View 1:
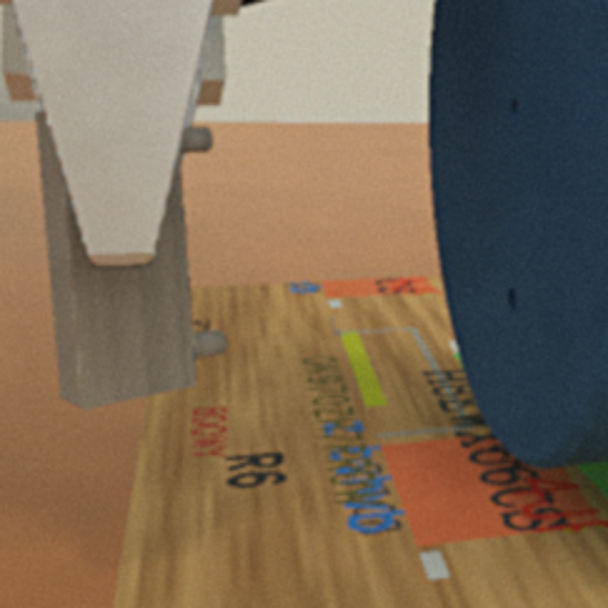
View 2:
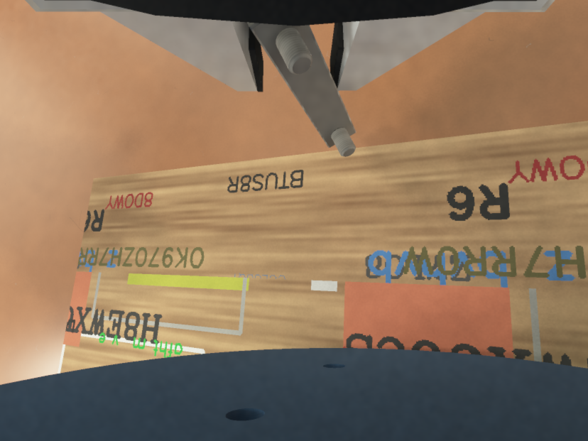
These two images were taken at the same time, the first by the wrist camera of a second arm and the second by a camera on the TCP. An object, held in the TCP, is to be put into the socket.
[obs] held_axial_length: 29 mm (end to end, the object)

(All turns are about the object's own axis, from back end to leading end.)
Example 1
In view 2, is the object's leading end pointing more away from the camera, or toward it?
Toward
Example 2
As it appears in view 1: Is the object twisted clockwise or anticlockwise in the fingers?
Clockwise
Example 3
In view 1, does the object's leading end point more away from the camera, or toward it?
Away
